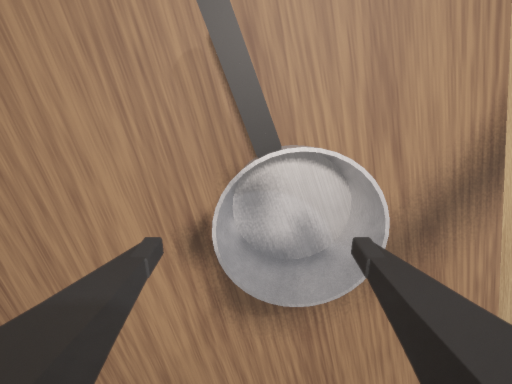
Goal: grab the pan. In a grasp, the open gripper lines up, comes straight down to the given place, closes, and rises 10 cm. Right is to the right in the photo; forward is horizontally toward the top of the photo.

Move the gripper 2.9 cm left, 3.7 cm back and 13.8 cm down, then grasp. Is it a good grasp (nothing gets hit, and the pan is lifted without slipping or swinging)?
No

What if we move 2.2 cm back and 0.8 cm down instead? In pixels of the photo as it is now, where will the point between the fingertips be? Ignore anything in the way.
(257, 277)

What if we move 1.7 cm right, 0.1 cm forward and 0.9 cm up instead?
(297, 254)

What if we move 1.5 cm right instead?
(290, 245)

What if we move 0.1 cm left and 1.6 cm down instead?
(255, 229)

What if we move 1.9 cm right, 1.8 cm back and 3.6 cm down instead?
(289, 242)

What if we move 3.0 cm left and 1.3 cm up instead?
(182, 261)

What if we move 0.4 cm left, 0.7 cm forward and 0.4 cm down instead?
(247, 228)
